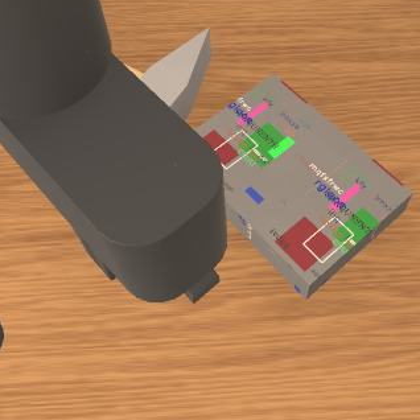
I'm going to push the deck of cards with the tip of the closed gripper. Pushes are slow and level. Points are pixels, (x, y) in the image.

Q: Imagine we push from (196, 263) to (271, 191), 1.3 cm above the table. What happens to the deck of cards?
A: It slides along with almost no turn.
